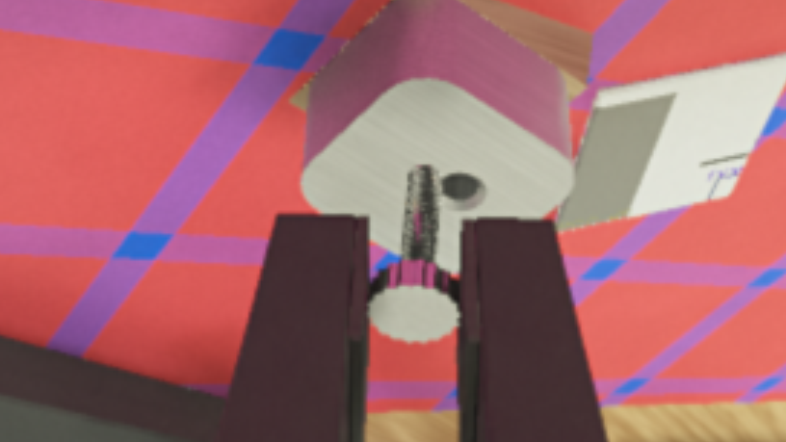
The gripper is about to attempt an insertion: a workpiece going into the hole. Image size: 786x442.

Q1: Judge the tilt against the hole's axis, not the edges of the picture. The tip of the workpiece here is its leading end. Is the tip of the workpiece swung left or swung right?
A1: It's swung right.
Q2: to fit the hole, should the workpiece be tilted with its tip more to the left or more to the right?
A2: left
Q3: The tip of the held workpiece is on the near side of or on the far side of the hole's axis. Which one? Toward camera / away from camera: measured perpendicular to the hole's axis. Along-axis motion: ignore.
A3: Near side
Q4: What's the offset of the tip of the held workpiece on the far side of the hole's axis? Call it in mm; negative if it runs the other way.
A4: -9.8
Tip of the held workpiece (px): [425, 175]
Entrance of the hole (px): [459, 192]
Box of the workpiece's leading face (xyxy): [407, 163, 443, 188]
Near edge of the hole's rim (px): [459, 177]
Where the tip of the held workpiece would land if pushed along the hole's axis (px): [425, 131]
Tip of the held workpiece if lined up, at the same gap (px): [460, 236]
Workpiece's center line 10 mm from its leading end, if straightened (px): [424, 241]
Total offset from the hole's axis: 10.5 mm
